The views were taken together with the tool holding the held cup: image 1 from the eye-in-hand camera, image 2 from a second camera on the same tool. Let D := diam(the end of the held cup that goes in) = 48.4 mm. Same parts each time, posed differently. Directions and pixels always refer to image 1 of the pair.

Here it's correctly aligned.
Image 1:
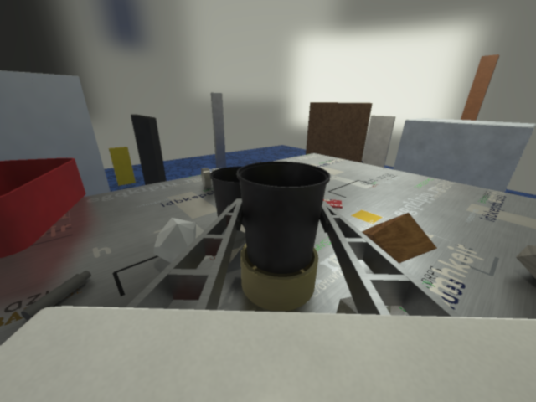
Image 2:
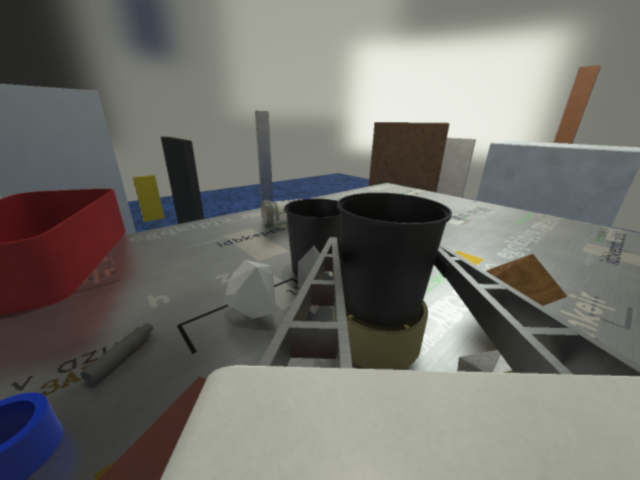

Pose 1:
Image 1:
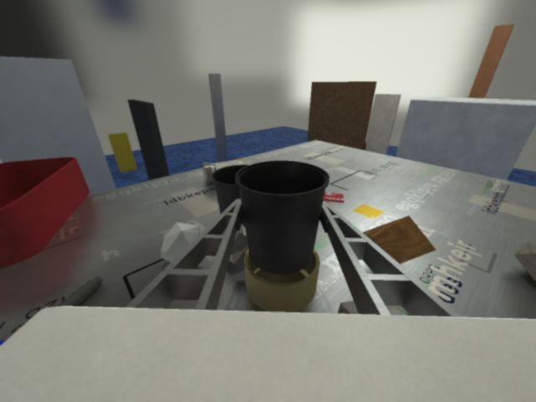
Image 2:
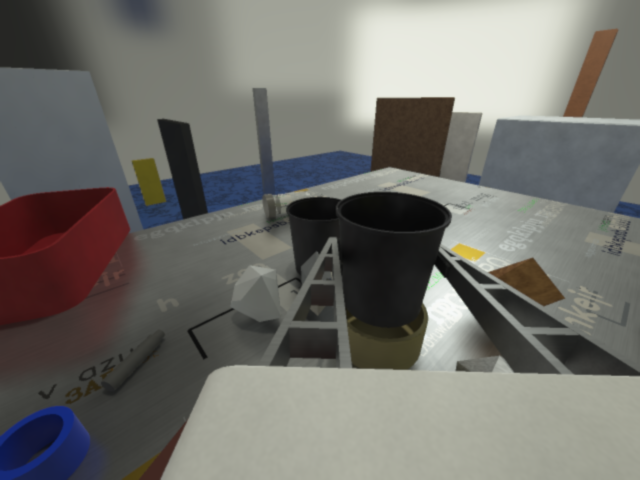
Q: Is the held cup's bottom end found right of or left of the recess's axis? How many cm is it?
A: Left, 0.10 cm
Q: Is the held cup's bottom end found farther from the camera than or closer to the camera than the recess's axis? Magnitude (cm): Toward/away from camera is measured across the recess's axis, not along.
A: Closer, 0.02 cm
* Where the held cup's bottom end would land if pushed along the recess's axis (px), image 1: (280, 257)

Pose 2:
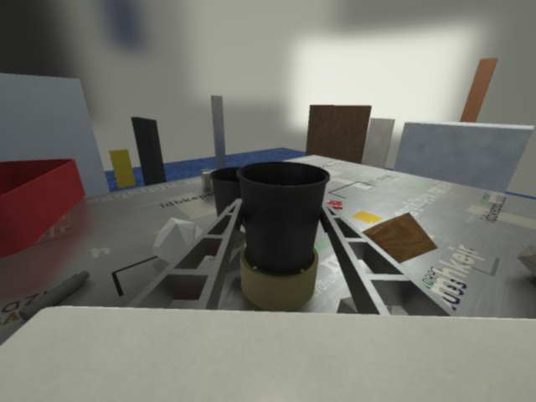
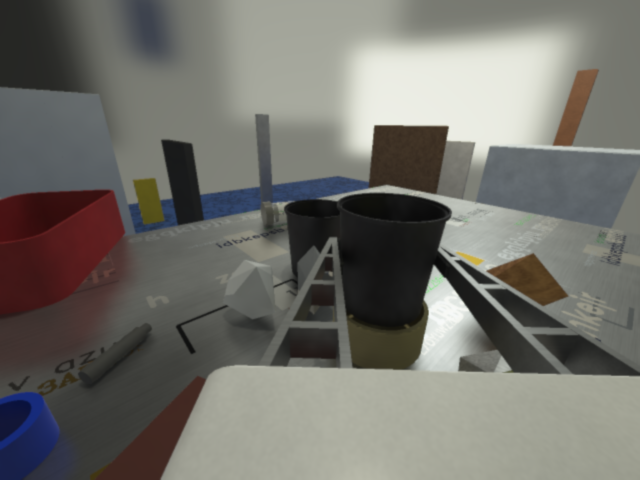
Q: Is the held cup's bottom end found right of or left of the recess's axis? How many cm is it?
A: Right, 0.01 cm
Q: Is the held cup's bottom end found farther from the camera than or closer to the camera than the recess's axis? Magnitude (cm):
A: Farther, 0.04 cm
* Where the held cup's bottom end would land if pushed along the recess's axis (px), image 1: (279, 252)
